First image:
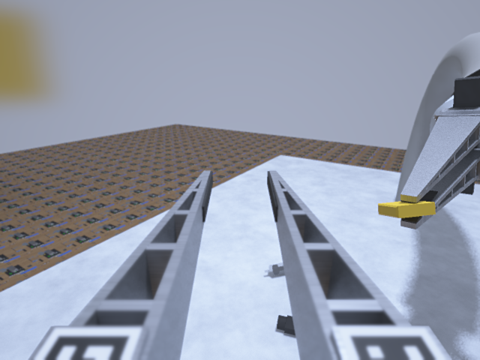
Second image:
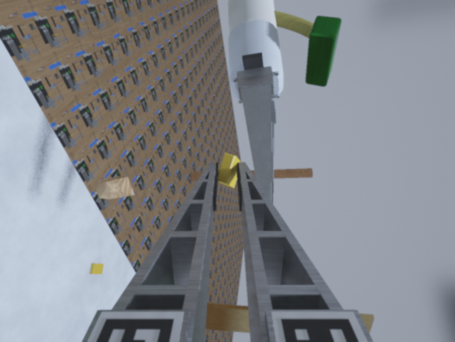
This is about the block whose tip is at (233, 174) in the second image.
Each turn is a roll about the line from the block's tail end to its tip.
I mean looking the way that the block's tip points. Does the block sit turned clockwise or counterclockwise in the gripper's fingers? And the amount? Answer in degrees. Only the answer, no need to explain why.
clockwise, 19°
